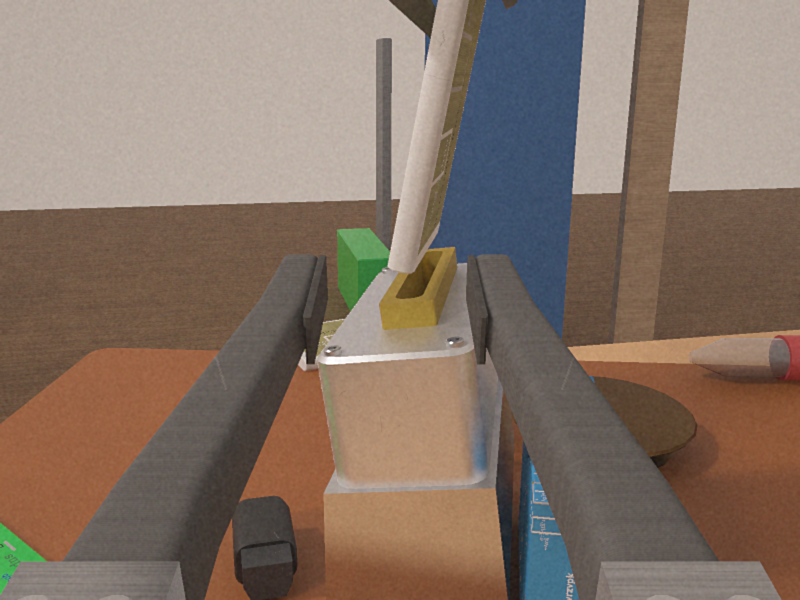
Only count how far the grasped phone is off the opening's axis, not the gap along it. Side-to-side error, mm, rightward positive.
-1.1 mm
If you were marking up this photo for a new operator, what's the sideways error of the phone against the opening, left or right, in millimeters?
Left, 1.1 mm
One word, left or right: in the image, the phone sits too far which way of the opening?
left
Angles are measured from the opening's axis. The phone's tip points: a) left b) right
a
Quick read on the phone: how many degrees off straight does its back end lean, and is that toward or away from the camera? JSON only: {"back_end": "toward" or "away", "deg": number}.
{"back_end": "toward", "deg": 3}
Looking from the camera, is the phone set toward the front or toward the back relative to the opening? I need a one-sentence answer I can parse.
It is set toward the front.
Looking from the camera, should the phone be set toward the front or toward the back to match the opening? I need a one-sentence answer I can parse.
It should be set toward the back.
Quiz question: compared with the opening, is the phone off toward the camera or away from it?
Toward it
